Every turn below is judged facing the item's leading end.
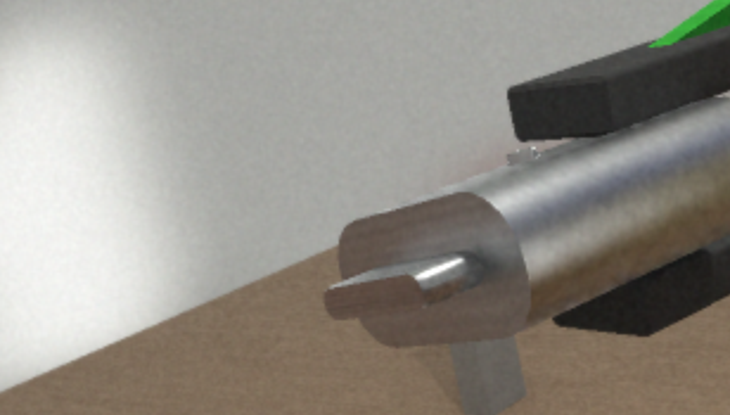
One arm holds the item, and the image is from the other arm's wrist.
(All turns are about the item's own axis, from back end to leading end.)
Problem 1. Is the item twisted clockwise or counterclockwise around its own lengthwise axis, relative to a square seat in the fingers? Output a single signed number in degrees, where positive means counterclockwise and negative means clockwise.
9
